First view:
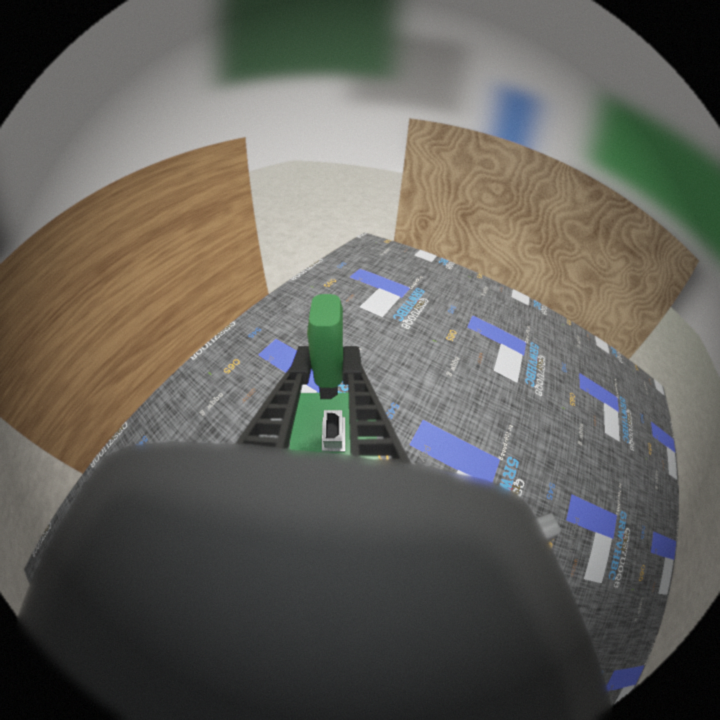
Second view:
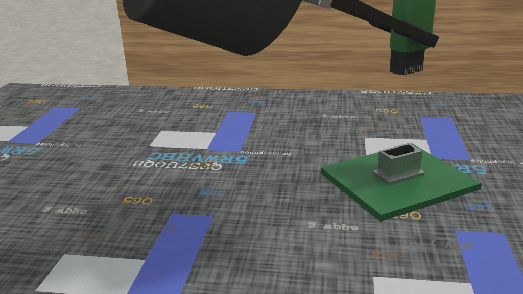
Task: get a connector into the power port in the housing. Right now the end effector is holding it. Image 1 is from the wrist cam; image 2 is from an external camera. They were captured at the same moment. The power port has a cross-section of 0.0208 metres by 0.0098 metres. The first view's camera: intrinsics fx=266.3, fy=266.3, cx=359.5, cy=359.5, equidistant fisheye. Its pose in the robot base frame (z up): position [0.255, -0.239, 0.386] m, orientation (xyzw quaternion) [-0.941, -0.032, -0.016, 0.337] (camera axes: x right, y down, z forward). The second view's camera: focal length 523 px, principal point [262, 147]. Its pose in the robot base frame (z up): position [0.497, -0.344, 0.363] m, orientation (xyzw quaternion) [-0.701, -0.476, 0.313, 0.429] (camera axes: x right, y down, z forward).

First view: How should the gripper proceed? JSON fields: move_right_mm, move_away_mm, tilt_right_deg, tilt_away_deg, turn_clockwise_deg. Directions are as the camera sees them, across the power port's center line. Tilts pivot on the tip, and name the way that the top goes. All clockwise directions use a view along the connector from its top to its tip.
{"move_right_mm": 0.0, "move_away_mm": 0.1, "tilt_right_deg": 0, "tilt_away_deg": 0, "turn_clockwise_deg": 0}

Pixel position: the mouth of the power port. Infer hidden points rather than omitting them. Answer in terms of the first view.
[332, 425]

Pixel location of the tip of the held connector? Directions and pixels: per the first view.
[329, 383]

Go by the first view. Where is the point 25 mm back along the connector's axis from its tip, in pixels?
[327, 354]

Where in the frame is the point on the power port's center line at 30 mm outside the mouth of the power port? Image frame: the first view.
[331, 405]

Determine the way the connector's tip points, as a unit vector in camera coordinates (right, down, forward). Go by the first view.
[-0.05, 0.63, 0.77]

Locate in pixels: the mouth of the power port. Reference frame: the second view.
[400, 150]

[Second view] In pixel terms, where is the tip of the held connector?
[408, 71]

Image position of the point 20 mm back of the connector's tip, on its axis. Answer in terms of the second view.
[411, 38]

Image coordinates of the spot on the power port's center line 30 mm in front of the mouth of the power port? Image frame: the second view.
[404, 107]

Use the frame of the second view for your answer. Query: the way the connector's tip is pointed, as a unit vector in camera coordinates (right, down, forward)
[0.03, 0.90, 0.44]

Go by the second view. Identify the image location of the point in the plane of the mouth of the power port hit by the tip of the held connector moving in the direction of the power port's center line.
[400, 150]

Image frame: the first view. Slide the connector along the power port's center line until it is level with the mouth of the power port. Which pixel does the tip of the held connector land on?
[332, 425]
